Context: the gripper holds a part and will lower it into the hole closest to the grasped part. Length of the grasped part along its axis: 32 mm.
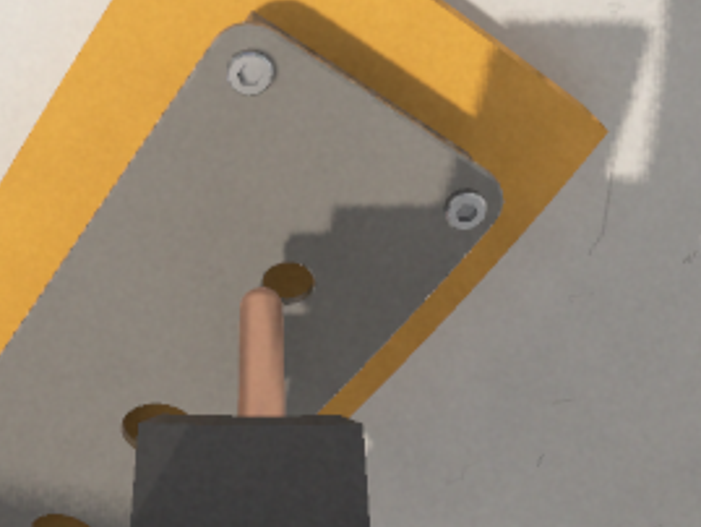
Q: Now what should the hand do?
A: Swing the part's back end 21° to the near side, pivoting on its tip. Shift the part 3.4 mm right and 7.1 mm to the far side. Then slide it straight in.
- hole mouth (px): (287, 285)
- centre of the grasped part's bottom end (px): (261, 291)
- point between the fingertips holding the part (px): (250, 452)
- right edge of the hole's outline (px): (313, 283)
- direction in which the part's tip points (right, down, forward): [0.01, -0.66, 0.75]
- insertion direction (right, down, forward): [0.01, -0.34, 0.94]
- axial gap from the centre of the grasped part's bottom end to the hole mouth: 11.2 mm
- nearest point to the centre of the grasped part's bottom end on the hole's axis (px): (291, 335)
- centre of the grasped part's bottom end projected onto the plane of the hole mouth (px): (260, 242)
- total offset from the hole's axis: 7.8 mm
